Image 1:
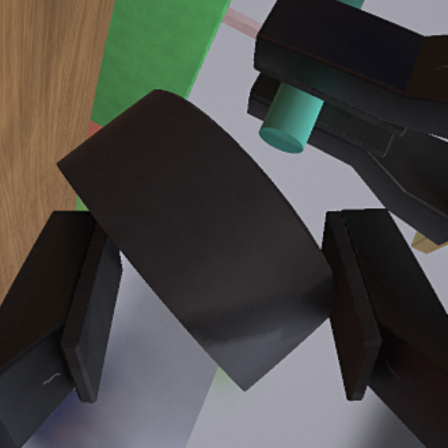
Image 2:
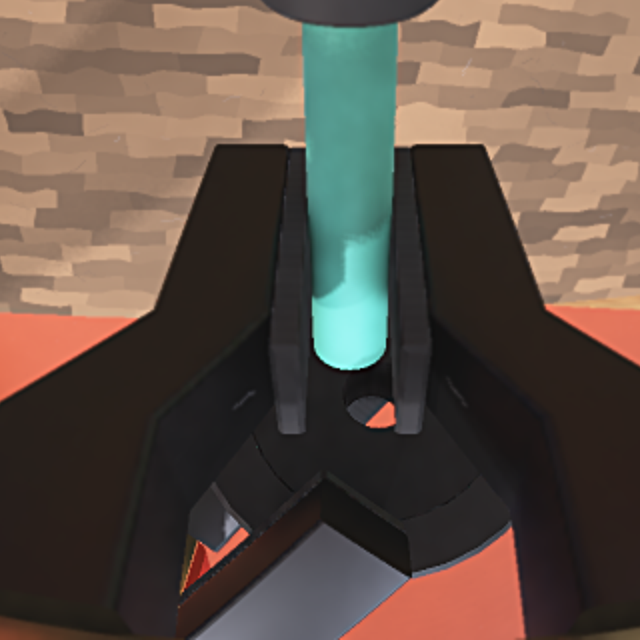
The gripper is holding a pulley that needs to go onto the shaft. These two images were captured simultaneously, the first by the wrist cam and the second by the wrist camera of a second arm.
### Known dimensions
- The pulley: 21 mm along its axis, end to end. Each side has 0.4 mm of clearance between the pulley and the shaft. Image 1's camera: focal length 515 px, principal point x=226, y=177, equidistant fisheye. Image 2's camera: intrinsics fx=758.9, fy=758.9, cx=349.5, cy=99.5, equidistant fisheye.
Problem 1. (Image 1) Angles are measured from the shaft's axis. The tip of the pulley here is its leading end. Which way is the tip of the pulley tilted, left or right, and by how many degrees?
Right, 25 degrees
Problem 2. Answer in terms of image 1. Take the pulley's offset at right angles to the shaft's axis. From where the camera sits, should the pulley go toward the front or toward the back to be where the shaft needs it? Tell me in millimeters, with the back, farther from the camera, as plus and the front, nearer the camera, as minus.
-4 mm
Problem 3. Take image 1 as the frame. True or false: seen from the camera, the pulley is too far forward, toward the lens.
False
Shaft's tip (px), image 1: x=280, y=141
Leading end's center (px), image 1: x=240, y=203
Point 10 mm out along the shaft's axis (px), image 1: x=258, y=190
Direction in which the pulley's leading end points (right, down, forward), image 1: [0.76, -0.61, 0.22]
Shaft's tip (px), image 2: x=350, y=342
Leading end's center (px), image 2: x=378, y=393
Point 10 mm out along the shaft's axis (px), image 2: x=350, y=394
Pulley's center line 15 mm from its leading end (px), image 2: x=373, y=416
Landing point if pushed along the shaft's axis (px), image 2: x=380, y=329
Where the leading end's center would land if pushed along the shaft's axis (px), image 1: x=267, y=143
